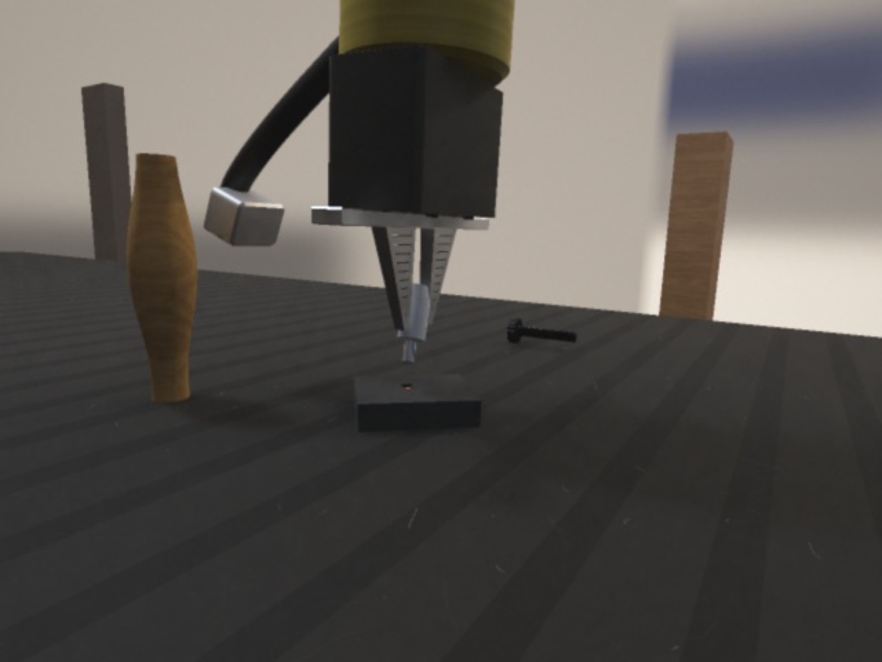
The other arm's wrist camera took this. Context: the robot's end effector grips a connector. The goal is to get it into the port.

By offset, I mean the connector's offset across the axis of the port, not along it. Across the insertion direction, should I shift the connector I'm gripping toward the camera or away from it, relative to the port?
I should shift it away from the camera.
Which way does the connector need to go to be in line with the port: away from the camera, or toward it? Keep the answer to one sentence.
It needs to go away from the camera.
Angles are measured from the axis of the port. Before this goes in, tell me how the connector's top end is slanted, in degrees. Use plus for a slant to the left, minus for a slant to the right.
-7°
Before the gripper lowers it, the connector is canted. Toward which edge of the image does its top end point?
Right
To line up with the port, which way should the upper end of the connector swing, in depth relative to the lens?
Toward the lens
